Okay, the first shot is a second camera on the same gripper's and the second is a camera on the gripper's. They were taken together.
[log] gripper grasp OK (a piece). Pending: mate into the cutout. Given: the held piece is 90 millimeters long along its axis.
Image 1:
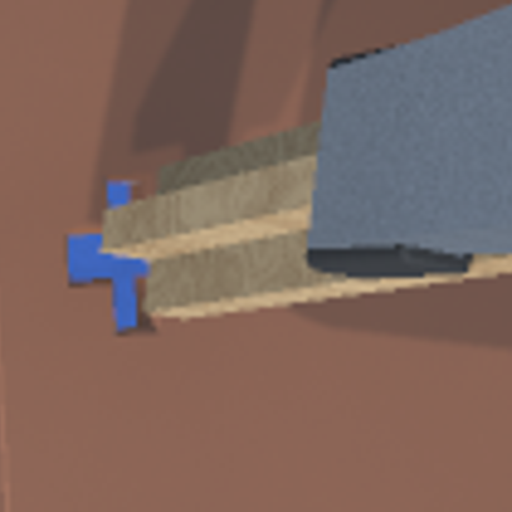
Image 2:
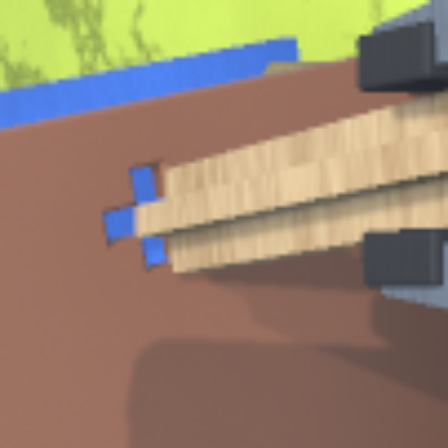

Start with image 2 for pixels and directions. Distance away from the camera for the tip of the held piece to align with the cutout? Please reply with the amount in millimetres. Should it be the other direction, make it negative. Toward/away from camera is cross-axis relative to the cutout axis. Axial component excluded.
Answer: -0.9
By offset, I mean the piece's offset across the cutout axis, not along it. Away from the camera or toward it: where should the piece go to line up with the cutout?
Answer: Toward it
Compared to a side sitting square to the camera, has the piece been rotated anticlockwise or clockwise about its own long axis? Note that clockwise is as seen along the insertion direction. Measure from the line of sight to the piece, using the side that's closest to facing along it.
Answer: Clockwise
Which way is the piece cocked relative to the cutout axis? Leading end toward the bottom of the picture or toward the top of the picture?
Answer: Down
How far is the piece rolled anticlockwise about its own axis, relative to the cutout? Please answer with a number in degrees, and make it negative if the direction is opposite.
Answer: -12
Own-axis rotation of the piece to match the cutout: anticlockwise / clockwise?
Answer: Anticlockwise
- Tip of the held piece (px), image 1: x=171, y=242
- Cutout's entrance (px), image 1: x=134, y=254
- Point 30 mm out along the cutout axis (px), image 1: x=310, y=241
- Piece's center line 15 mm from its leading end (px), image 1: x=232, y=229
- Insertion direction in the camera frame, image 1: [-0.68, 0.04, 0.73]
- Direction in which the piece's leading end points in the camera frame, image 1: [-0.51, 0.08, 0.85]
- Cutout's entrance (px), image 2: x=155, y=217
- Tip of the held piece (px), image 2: x=182, y=221
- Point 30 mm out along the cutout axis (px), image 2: x=257, y=238
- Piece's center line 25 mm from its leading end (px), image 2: x=270, y=201
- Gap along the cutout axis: 6.8 mm
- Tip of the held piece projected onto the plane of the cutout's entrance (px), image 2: x=161, y=216
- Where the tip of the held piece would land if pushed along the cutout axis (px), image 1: x=134, y=245
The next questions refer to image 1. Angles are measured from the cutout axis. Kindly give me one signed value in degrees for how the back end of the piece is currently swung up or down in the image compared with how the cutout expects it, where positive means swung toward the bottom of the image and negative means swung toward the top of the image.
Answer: -3°
